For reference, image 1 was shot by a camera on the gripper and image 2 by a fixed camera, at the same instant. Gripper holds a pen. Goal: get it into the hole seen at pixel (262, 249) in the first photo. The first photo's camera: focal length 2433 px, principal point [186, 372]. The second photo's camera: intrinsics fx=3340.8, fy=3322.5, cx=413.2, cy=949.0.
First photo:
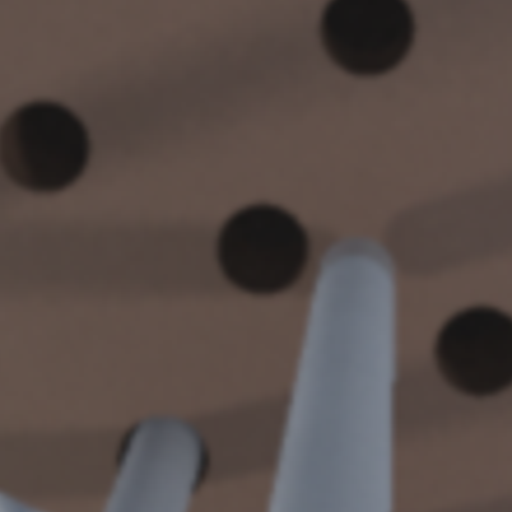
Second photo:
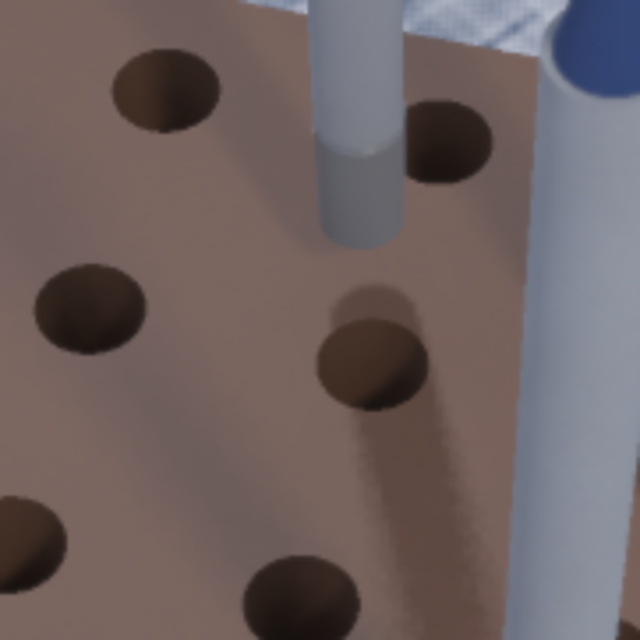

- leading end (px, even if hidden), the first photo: [357, 272]
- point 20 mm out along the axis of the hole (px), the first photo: [254, 282]
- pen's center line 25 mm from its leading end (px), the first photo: [352, 313]
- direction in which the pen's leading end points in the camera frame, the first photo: [0.09, -0.20, 0.98]
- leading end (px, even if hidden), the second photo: [362, 221]
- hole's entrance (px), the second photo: [372, 364]
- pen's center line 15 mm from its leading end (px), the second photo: [358, 111]
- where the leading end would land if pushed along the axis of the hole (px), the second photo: [362, 272]
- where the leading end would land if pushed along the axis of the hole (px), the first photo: [357, 260]

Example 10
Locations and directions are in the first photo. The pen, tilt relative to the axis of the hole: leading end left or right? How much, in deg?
1 degree right

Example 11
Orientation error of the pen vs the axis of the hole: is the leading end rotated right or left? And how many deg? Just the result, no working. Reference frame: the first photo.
1 degree right

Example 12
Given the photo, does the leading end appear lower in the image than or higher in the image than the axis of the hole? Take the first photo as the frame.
lower

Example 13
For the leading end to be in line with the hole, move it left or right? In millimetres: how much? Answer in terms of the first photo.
10 mm left

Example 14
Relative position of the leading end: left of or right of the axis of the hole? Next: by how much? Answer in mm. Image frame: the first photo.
10 mm right

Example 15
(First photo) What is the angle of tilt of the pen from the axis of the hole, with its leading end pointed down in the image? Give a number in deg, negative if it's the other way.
1

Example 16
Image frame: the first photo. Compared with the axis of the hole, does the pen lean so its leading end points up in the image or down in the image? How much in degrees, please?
1 degree down
